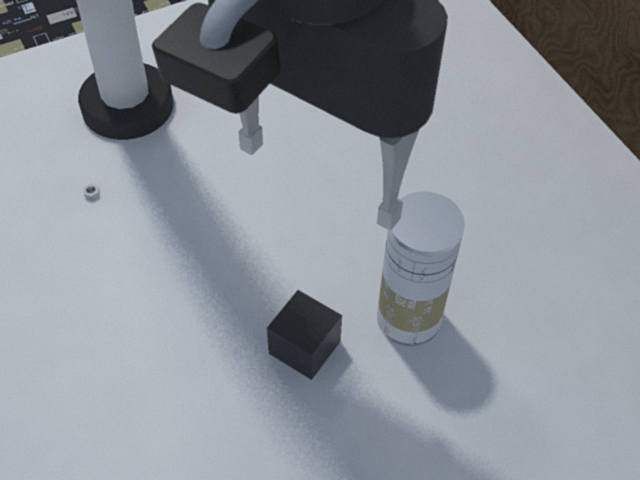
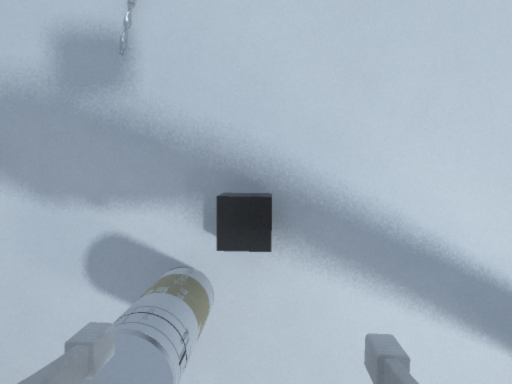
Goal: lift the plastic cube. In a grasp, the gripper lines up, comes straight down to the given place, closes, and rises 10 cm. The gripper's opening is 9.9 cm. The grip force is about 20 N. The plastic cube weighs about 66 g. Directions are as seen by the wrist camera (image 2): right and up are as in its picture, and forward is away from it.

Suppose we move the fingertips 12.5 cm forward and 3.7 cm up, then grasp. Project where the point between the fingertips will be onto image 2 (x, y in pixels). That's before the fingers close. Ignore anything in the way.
(246, 223)

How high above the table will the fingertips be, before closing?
4.9 cm

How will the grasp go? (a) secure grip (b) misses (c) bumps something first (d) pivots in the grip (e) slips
b

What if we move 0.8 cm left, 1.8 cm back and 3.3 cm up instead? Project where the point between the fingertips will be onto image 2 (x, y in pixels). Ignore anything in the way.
(212, 270)

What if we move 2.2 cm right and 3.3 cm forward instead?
(286, 316)

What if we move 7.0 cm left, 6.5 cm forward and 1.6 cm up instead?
(121, 269)

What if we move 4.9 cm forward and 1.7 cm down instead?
(242, 338)

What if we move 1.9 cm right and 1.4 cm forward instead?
(282, 331)

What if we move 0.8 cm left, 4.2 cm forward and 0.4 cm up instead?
(226, 301)
